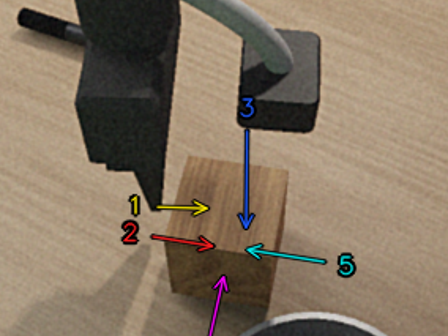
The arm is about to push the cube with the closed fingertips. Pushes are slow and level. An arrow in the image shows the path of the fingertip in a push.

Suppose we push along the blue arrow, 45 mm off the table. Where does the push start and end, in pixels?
From [247, 130] to [246, 227]

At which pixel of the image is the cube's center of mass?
[228, 232]

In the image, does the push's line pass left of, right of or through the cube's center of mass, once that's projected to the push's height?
Right of it

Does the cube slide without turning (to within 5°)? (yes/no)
no
